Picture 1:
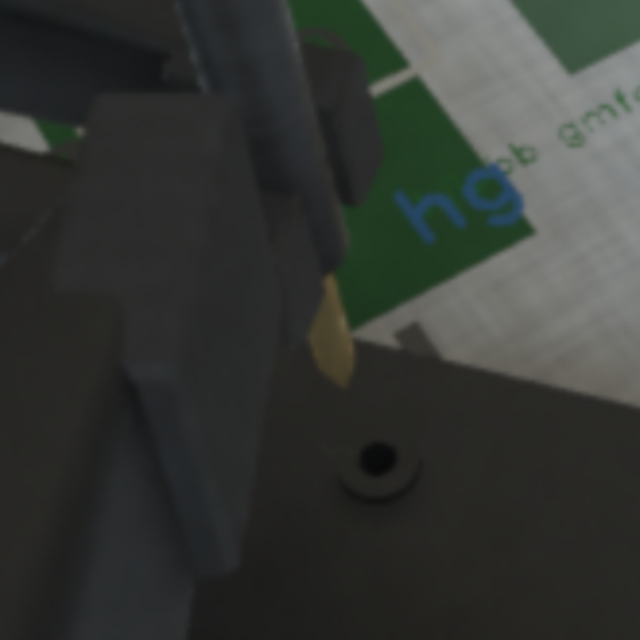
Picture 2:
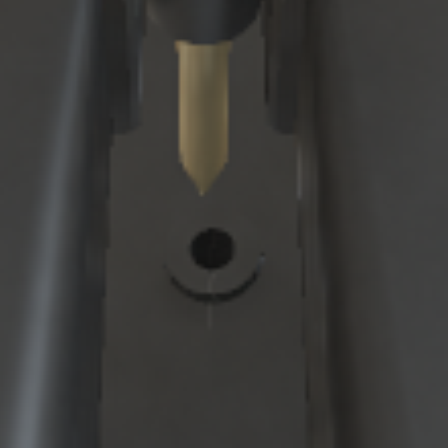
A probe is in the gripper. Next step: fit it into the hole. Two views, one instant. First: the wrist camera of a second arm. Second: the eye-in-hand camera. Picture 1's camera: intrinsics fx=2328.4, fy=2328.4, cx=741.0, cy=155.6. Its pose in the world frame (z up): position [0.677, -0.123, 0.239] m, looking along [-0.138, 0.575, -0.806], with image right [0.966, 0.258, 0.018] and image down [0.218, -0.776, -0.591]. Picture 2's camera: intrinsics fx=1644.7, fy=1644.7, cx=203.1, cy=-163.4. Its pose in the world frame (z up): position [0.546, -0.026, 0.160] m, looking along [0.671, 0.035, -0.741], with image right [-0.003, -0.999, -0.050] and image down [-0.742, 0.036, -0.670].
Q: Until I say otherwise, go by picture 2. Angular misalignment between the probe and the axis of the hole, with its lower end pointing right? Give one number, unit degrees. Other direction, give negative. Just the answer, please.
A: -3

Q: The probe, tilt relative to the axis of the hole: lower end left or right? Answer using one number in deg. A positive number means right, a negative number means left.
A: -3

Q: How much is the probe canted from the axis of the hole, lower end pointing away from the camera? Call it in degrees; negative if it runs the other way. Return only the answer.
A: 0

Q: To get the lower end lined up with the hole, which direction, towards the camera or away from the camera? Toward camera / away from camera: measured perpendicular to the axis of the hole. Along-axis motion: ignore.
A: away

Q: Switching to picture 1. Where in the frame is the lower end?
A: (344, 386)

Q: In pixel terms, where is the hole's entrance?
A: (378, 459)

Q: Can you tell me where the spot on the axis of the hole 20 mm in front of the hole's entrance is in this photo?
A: (355, 355)

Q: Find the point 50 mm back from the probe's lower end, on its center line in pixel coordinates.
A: (256, 87)

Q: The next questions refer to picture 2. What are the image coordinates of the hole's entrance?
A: (212, 249)

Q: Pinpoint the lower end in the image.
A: (203, 191)

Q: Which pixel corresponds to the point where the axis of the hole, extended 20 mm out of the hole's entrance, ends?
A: (200, 125)

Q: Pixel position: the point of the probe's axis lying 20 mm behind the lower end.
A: (203, 47)

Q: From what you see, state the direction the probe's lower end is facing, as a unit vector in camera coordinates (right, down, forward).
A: [0.00, 0.67, 0.74]

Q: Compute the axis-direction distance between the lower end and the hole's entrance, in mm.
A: 13 mm

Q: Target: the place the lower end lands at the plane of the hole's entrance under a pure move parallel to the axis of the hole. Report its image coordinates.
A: (211, 270)

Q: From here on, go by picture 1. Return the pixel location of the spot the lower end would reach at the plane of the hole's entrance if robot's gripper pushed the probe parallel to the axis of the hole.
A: (359, 453)

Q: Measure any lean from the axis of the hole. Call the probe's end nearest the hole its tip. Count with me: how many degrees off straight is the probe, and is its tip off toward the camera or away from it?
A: 2 degrees, away from the camera.

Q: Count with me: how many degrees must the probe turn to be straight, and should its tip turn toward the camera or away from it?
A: 2 degrees, toward the camera.
